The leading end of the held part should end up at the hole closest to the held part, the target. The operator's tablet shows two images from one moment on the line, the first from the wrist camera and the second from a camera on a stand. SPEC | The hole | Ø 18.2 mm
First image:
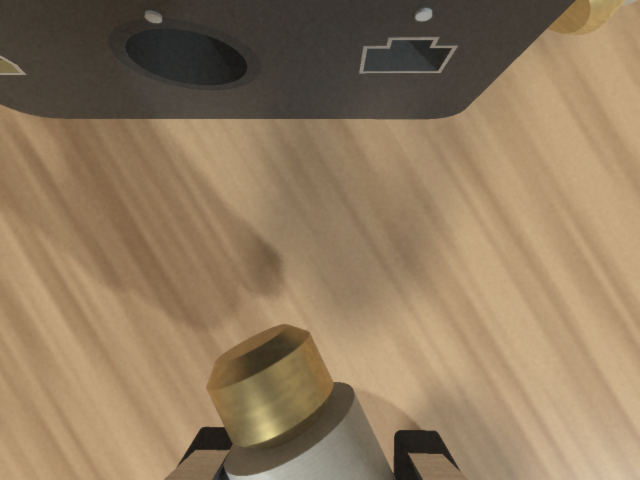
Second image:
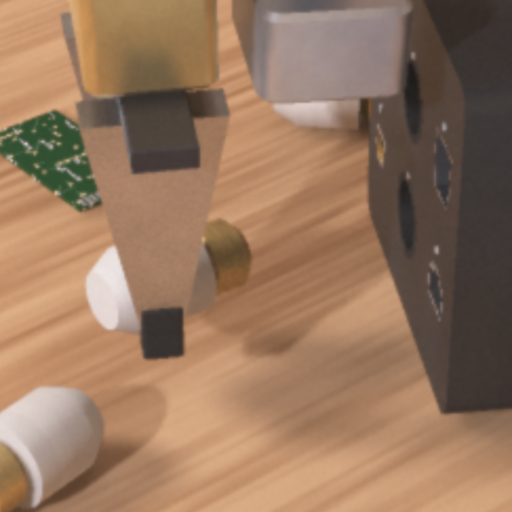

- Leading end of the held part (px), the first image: (252, 342)
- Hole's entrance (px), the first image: (189, 61)
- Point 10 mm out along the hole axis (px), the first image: (189, 124)
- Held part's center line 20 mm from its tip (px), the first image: (306, 456)
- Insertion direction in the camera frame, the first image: [0.01, -1.00, -0.02]
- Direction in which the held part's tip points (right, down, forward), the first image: [-0.43, -0.90, 0.00]
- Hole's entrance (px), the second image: (406, 215)
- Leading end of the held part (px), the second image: (237, 249)
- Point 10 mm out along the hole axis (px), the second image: (367, 218)
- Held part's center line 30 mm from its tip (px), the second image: (134, 288)
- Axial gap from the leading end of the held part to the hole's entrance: 45 mm
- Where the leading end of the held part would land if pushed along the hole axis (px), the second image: (415, 235)
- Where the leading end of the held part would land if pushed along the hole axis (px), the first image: (254, 58)

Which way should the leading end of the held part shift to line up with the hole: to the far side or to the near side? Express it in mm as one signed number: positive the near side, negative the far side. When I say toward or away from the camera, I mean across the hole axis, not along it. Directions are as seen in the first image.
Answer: -4

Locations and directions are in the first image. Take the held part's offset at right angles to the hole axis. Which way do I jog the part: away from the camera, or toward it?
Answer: away

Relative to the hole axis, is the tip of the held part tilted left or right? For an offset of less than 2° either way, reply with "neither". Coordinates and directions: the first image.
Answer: Left

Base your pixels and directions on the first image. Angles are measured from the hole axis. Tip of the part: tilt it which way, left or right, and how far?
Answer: 25.0° to the right

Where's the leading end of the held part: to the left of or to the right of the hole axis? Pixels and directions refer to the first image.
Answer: Right

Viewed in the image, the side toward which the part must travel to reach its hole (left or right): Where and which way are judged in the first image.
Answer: Left

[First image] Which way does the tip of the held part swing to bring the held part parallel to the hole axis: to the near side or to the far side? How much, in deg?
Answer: Near side, 8.1°

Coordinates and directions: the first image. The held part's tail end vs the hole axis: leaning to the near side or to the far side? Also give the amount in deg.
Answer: Near side, 8.1°

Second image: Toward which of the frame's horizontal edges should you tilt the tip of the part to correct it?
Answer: Toward the bottom edge

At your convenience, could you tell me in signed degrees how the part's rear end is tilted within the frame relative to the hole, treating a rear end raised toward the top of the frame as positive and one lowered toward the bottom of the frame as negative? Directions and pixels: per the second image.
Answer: -14.3°

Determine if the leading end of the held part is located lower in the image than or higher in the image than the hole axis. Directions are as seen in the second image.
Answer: Lower
